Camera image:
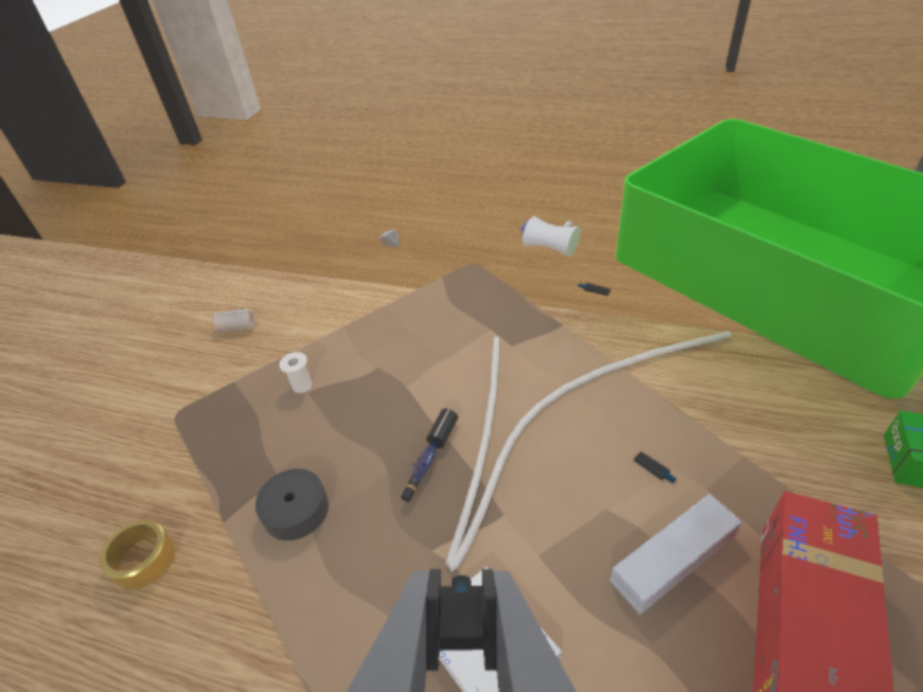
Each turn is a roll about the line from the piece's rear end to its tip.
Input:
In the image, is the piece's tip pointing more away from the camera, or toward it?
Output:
Away
